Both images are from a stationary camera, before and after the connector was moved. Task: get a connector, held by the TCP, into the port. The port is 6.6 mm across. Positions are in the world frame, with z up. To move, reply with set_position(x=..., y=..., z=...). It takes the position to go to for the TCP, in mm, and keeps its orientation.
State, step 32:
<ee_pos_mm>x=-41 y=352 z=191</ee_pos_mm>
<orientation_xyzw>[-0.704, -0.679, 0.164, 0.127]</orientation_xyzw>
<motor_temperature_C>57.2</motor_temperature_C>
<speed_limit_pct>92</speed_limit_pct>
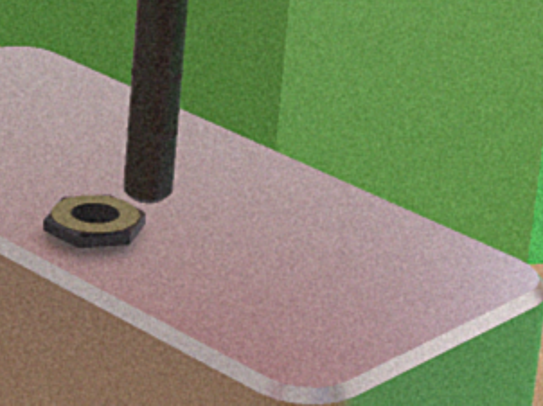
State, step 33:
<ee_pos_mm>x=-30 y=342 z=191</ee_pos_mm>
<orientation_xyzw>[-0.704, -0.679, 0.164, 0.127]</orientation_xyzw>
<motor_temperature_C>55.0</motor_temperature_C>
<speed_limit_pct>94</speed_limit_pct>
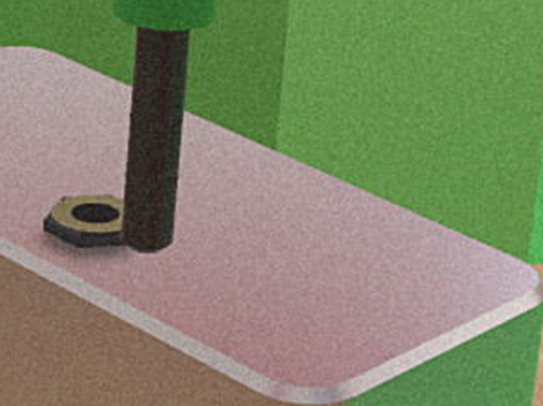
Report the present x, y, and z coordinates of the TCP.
x=-30 y=342 z=191
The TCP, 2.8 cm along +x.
set_position(x=-2, y=342, z=191)
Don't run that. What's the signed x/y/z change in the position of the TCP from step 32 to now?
x=11 y=-10 z=0
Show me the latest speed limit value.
94%
